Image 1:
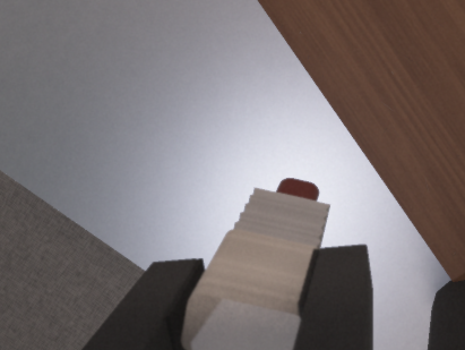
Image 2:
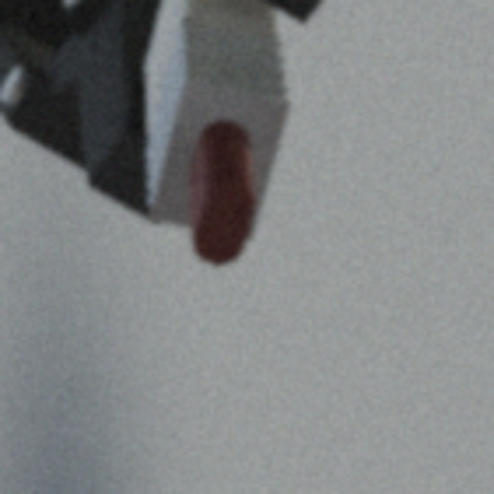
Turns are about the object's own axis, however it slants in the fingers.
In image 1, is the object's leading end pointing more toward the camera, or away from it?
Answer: Away
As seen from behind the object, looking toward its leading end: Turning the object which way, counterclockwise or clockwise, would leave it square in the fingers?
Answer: Counterclockwise
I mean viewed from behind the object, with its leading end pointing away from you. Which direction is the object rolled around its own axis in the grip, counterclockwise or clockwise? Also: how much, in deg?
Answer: Clockwise, 19.4°
